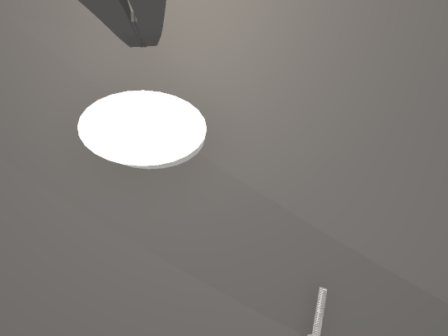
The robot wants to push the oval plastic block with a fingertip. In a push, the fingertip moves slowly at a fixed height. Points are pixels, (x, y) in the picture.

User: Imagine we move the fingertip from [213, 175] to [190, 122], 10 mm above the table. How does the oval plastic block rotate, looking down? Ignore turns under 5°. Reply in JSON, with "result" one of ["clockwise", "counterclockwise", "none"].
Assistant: {"result": "counterclockwise"}
